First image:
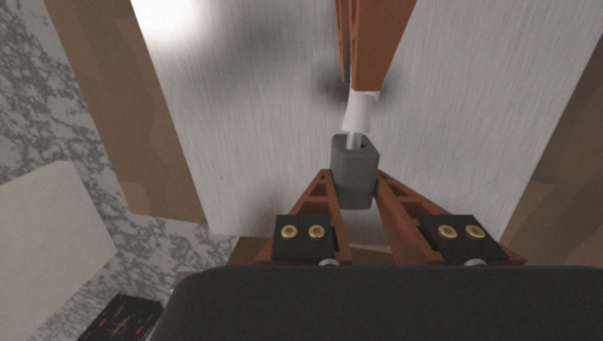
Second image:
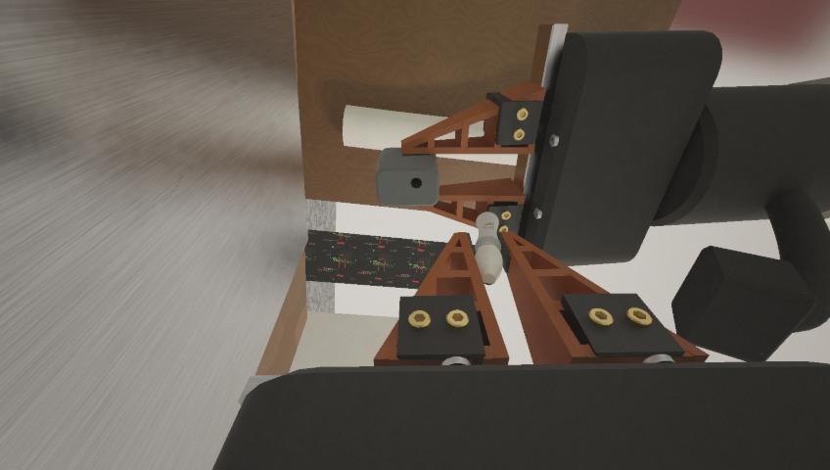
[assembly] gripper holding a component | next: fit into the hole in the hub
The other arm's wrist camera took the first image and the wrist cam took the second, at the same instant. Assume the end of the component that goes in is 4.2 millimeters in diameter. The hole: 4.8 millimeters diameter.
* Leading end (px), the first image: (352, 148)
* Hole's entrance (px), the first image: (361, 145)
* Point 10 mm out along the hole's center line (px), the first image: (364, 123)
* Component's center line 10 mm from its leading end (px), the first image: (357, 115)
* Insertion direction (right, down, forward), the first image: [0.00, 0.88, 0.47]
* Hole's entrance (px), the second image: (416, 183)
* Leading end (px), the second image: (487, 216)
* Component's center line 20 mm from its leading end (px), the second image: (487, 240)
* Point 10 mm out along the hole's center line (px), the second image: (416, 193)
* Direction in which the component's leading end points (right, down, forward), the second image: [0.19, -0.46, 0.87]
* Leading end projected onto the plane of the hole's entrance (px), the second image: (482, 204)
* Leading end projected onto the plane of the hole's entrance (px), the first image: (349, 179)

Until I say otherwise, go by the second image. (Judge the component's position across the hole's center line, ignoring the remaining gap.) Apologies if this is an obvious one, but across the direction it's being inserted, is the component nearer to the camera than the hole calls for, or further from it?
further

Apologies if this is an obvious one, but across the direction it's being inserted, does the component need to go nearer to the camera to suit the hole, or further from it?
nearer

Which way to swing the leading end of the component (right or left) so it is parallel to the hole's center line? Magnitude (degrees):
9° left

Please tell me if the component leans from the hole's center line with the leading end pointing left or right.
Right

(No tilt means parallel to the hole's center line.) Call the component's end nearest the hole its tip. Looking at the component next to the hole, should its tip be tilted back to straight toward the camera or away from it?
Its tip should be tilted back toward the camera.

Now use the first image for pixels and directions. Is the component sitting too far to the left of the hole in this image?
Yes
